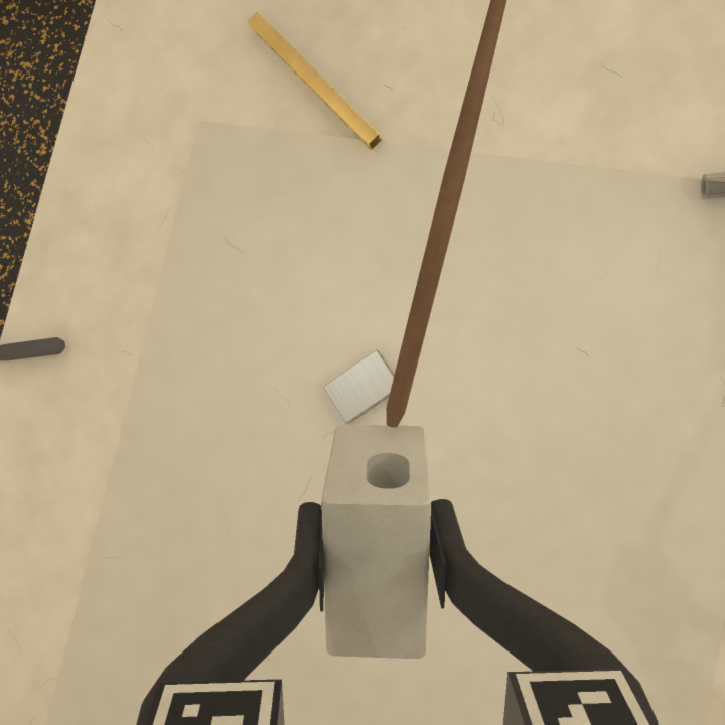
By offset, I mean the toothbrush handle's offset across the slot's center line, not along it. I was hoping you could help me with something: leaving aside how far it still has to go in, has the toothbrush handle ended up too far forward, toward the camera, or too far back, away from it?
back
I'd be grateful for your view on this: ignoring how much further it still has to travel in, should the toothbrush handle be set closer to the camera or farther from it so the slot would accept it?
closer
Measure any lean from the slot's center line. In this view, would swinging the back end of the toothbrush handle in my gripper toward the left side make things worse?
No
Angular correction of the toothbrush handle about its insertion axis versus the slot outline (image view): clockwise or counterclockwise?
counterclockwise
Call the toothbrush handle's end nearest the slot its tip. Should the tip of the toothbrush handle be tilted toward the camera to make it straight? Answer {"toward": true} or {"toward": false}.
{"toward": false}
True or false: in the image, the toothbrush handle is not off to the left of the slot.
True
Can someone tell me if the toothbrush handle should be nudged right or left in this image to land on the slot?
It should be nudged left.
